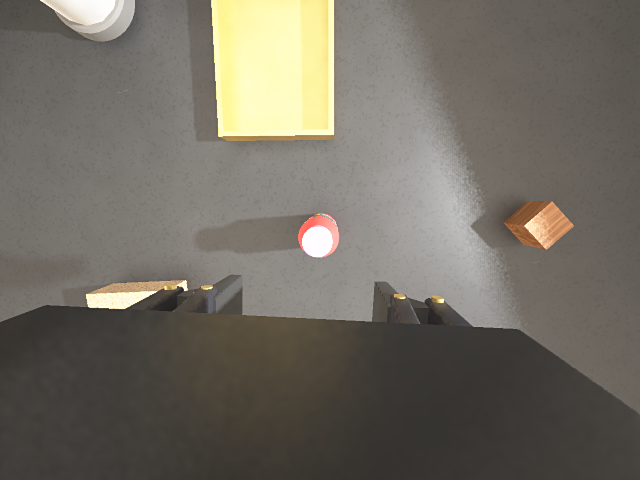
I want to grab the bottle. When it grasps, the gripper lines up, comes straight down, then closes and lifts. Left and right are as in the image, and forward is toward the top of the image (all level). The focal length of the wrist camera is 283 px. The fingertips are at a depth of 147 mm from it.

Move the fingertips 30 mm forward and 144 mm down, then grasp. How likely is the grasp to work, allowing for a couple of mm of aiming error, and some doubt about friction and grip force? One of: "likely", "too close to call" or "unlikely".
too close to call

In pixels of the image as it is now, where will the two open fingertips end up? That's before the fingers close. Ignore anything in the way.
[285, 218] and [353, 220]

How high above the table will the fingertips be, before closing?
80 mm

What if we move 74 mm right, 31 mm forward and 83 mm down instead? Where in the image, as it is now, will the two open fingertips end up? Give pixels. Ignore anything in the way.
[366, 222] and [453, 226]

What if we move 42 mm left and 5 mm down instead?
[169, 290] and [293, 296]
